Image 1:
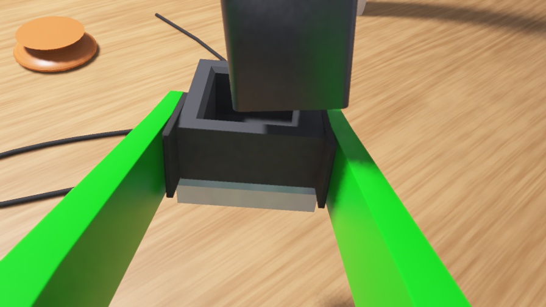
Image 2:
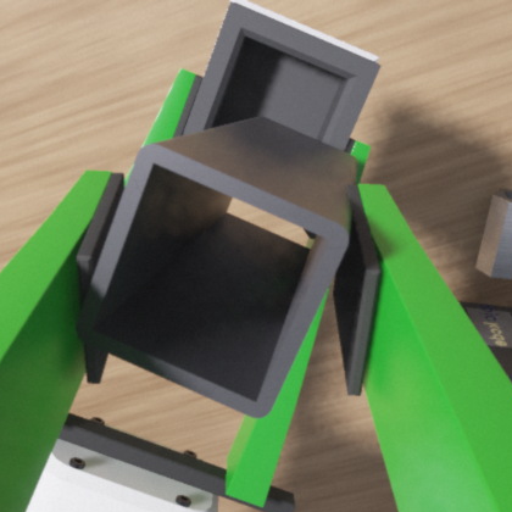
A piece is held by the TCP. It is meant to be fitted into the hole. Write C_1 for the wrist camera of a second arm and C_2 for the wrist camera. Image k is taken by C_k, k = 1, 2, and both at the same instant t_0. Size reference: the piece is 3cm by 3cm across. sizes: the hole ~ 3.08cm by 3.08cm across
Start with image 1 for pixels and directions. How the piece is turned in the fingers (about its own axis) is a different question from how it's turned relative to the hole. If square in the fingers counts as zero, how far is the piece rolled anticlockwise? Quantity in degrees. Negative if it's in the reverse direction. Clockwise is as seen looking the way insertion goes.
-20

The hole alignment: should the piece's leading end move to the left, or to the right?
Left

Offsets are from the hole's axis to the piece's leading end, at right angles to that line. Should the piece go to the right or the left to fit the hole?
It should go to the left.

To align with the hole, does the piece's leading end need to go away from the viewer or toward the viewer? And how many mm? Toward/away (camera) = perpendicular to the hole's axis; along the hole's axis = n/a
Away, 15.7 mm

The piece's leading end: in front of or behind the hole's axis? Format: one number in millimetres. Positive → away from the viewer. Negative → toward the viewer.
-15.7

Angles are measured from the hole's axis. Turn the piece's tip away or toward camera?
away

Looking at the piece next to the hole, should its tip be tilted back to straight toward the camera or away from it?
Its tip should be tilted back away from the camera.

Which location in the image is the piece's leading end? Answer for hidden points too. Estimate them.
(289, 83)

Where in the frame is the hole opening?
(254, 93)

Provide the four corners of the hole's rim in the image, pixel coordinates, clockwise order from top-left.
(215, 68), (298, 75), (301, 123), (202, 115)

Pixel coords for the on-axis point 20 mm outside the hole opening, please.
(258, 37)

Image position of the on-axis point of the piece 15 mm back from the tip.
(288, 31)

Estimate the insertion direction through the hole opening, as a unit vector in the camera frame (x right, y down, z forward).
[-0.09, 0.76, 0.64]

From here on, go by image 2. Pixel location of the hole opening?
(275, 111)

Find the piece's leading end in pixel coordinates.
(286, 188)

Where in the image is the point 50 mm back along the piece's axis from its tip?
(263, 217)

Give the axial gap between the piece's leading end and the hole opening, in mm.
14.1 mm

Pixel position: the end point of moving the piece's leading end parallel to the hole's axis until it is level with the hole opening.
(286, 177)

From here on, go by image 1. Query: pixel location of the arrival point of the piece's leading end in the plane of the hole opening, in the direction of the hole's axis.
(284, 123)
